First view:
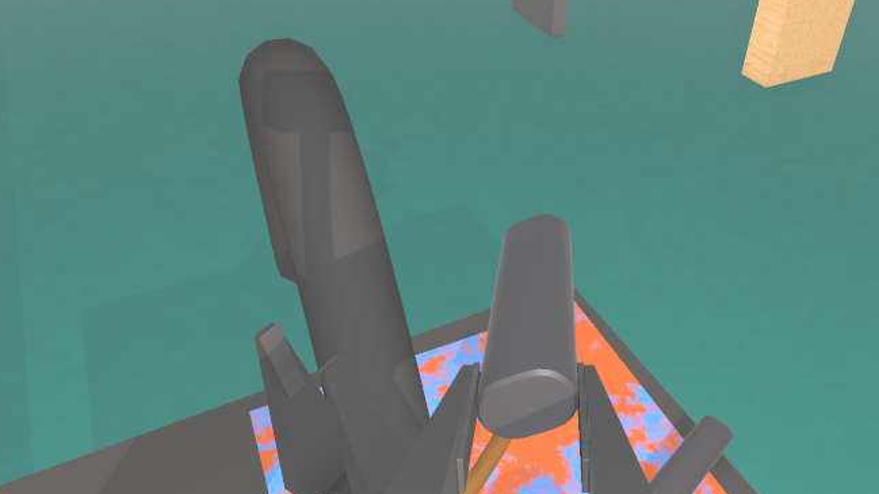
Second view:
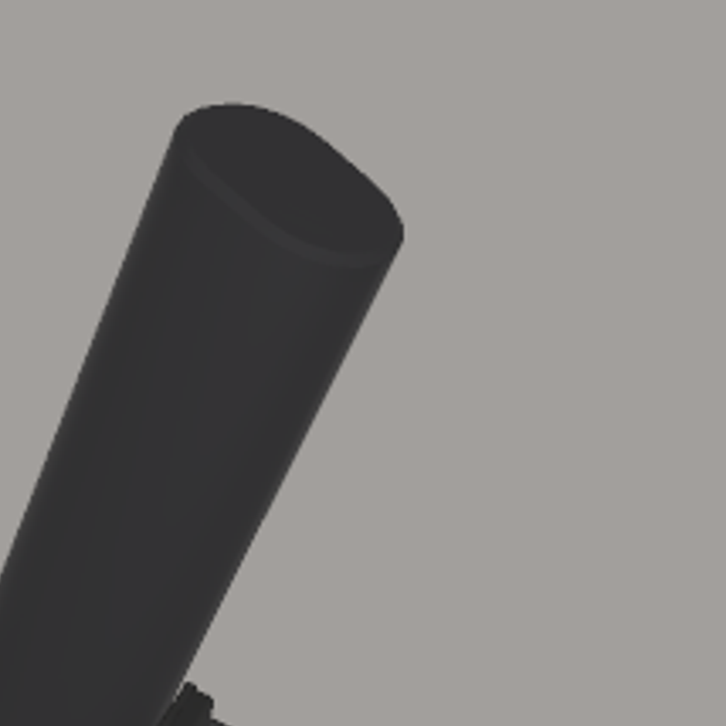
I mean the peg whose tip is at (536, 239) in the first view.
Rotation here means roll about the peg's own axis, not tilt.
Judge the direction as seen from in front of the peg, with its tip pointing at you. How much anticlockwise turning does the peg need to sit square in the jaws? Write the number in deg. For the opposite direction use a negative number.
20.9
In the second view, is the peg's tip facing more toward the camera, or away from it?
Toward
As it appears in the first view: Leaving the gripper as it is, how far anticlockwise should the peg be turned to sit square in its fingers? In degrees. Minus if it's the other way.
-20.9
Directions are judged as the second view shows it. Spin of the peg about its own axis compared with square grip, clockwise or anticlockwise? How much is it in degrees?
Clockwise, 20.9°
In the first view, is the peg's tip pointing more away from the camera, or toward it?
Away
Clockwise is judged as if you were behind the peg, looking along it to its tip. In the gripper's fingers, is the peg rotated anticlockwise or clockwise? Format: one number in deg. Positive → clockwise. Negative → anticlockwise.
-20.9
